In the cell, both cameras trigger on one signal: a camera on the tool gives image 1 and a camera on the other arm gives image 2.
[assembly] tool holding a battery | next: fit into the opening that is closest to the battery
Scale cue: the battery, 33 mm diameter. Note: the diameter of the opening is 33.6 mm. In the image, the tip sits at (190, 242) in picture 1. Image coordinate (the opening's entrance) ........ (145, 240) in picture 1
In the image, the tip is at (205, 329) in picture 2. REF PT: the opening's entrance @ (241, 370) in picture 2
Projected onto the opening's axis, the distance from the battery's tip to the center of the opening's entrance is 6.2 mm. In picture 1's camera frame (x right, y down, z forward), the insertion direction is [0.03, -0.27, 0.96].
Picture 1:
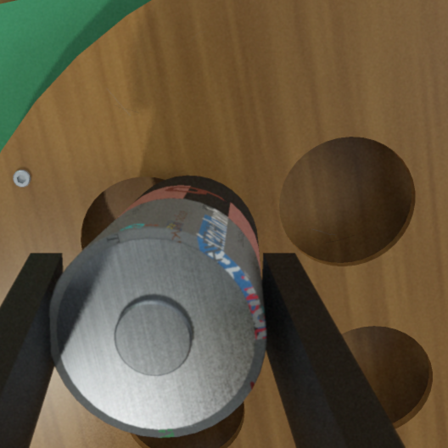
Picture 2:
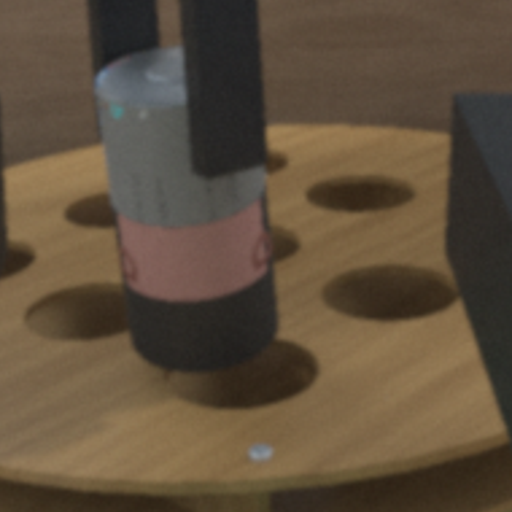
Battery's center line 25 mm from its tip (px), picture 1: (179, 270)
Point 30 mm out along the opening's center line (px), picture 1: (138, 287)
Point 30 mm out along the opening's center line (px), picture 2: (232, 238)
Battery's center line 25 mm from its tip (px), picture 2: (193, 228)
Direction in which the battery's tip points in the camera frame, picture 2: [0.10, 0.94, 0.32]
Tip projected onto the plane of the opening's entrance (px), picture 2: (207, 355)
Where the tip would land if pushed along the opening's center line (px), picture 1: (189, 234)

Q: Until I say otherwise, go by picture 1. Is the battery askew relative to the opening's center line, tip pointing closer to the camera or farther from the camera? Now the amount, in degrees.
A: 5° farther

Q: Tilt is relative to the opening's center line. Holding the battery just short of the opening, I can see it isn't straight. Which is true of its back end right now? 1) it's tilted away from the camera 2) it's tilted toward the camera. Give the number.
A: 2

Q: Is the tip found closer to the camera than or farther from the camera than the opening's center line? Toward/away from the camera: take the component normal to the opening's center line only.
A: Closer

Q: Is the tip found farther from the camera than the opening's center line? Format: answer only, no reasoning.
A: No

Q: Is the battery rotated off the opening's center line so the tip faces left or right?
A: Right

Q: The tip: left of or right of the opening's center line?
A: Right

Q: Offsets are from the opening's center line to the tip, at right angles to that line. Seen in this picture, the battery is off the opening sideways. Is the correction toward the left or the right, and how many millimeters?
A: Toward the left, 11 mm
